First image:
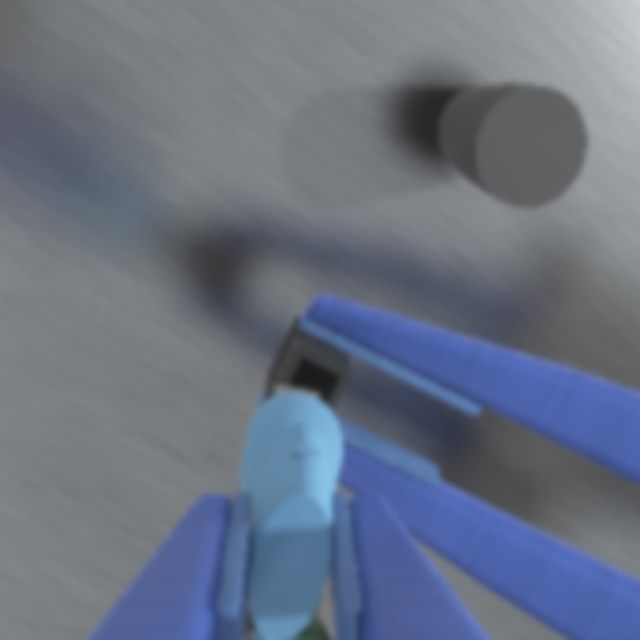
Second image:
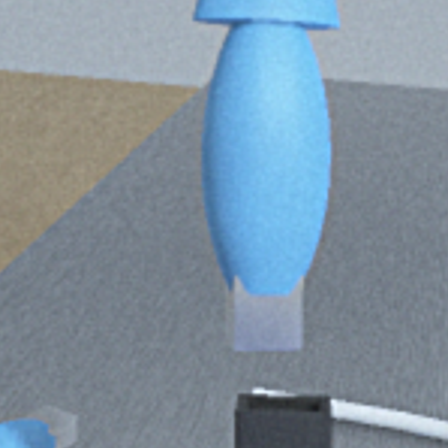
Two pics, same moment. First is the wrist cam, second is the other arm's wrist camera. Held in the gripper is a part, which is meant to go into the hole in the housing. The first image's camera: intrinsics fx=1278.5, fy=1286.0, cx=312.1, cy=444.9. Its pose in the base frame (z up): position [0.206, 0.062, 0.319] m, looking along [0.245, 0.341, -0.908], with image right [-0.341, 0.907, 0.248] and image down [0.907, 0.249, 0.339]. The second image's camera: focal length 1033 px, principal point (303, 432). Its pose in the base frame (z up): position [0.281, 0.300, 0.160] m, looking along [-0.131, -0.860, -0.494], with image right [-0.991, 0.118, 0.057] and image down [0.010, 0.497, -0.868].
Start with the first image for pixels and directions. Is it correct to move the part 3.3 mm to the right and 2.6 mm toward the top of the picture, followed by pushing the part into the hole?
No. Turn the part 15° clockwise, as seen from its rear end. Then make that move, and guide it straight in.
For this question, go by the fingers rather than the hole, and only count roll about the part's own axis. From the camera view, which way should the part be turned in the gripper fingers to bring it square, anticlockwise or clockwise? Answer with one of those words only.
anticlockwise
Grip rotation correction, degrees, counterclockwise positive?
+11°
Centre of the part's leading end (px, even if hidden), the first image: (291, 416)
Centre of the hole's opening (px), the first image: (307, 392)
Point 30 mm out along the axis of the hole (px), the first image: (309, 430)
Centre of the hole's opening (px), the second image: (284, 403)
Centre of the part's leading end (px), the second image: (262, 346)
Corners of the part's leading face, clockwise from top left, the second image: (226, 343), (287, 341), (299, 350), (236, 351)
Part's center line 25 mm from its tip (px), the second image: (264, 192)
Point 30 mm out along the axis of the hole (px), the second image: (287, 221)
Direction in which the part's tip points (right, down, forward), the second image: [-0.03, 0.96, 0.26]
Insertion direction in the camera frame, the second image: [-0.03, 0.96, 0.26]
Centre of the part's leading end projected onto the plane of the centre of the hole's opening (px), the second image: (261, 400)
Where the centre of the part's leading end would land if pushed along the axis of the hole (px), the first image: (291, 405)
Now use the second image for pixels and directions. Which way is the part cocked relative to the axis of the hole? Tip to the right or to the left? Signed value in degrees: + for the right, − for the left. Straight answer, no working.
0
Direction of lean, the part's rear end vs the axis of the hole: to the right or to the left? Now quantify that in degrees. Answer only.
0°
